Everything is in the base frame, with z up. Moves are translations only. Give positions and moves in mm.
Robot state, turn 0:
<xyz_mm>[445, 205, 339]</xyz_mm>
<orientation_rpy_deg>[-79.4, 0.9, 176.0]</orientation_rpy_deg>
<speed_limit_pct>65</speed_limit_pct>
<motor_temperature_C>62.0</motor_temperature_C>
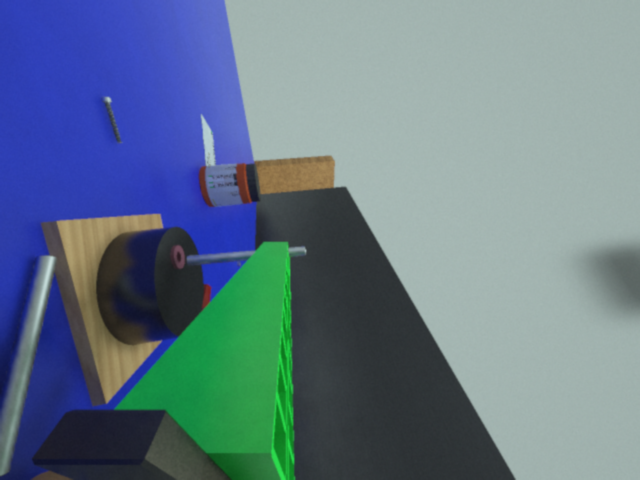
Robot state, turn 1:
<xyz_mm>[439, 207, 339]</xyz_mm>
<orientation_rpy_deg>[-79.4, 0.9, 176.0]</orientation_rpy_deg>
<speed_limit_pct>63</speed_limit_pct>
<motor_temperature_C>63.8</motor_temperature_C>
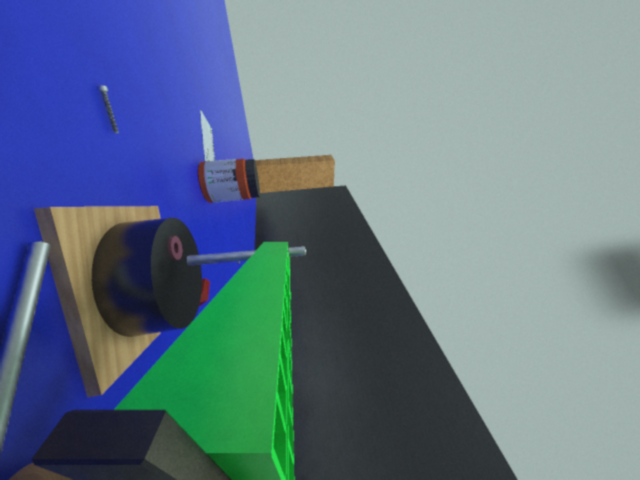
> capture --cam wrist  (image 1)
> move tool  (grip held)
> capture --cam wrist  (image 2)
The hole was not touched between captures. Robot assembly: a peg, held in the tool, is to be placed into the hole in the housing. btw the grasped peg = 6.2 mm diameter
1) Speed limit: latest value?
63%
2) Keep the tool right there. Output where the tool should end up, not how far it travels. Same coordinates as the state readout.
[439, 207, 339]
